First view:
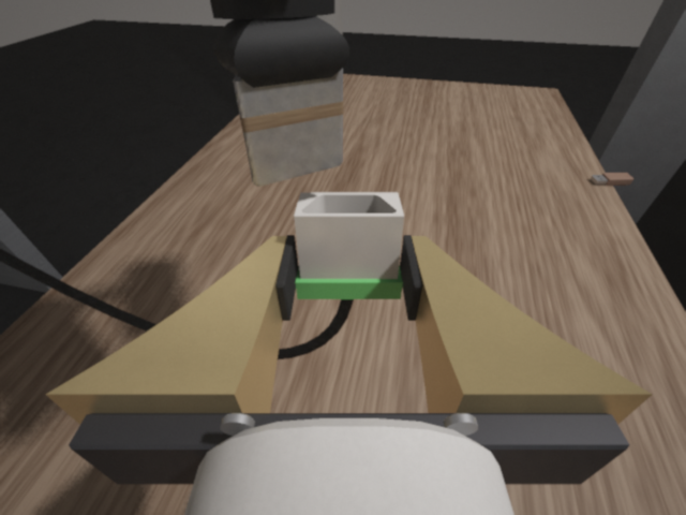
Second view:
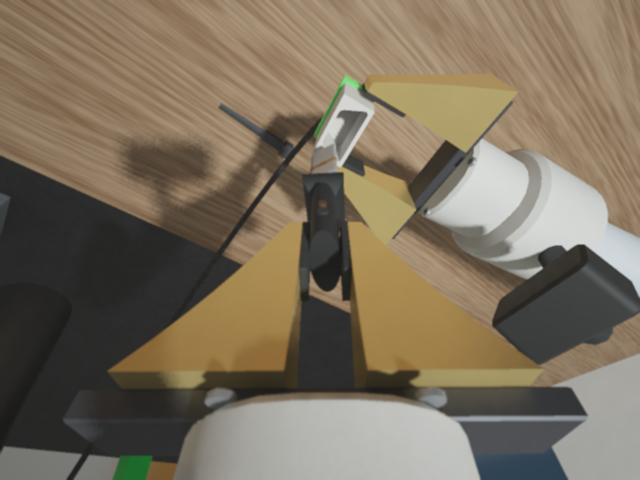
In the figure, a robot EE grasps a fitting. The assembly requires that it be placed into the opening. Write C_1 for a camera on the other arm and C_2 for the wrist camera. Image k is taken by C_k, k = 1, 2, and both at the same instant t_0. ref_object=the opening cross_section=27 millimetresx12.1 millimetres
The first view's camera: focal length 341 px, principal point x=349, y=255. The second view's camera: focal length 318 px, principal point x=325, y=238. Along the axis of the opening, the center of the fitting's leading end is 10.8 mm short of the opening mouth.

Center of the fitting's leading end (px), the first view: x=293, y=167
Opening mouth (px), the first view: x=349, y=203
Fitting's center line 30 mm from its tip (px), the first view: x=280, y=40
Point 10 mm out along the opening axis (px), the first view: x=349, y=170
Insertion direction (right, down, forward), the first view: [0.00, 0.82, 0.58]
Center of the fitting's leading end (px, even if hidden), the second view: x=324, y=170
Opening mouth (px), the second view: x=342, y=133
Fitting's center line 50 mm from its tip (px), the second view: x=325, y=239
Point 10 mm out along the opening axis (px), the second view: x=341, y=141
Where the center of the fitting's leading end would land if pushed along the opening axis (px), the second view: x=326, y=160
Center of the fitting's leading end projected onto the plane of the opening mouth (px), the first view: x=297, y=203
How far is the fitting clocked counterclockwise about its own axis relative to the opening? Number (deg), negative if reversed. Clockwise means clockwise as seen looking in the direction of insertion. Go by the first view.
+31
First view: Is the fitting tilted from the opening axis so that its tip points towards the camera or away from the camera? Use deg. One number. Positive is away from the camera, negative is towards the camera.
+5
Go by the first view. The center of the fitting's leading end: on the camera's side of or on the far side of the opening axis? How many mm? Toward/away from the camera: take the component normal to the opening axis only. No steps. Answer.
Far side, 1.4 mm
